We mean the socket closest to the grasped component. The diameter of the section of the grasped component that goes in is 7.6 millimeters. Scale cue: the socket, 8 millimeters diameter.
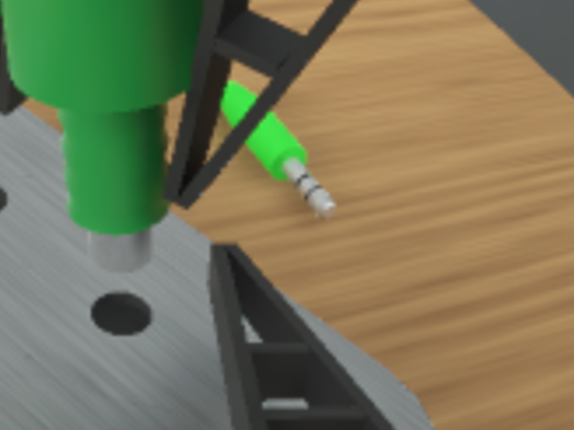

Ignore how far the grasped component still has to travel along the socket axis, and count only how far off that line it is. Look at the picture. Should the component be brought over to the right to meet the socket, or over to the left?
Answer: right
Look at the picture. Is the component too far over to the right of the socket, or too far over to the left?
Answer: left
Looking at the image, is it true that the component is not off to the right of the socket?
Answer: Yes
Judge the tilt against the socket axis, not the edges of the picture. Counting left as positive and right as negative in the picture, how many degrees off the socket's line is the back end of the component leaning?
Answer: 7°
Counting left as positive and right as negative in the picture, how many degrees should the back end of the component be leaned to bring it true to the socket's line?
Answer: -7°
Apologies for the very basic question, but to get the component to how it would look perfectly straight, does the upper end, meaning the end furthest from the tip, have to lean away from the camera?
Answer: No
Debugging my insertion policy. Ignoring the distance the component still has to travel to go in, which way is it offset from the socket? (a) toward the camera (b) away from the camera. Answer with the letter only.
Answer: a
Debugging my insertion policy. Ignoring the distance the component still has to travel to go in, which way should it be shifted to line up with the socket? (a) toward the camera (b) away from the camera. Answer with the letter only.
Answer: b
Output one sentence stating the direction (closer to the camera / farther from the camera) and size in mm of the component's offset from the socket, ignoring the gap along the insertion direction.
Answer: The component is 4.0 mm closer to the camera.
